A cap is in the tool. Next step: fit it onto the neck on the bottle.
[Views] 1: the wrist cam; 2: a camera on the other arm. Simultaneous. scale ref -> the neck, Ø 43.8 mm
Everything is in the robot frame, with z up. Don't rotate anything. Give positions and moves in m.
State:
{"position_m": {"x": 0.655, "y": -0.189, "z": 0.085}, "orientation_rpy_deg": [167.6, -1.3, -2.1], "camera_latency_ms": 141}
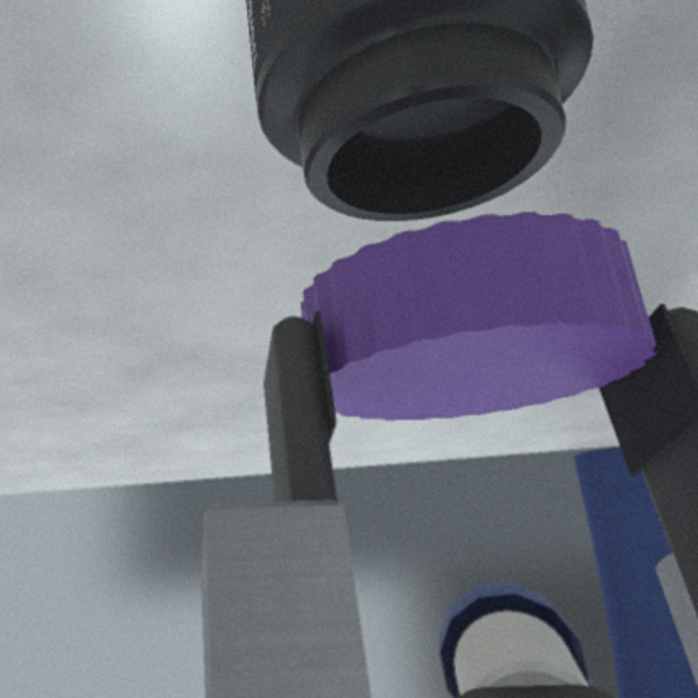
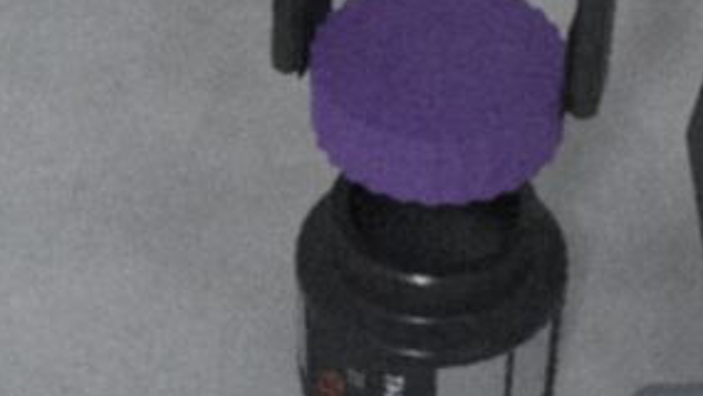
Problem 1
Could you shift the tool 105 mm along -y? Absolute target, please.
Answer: {"x": 0.655, "y": -0.294, "z": 0.085}

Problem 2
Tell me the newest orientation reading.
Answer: [167.6, -1.3, -2.1]
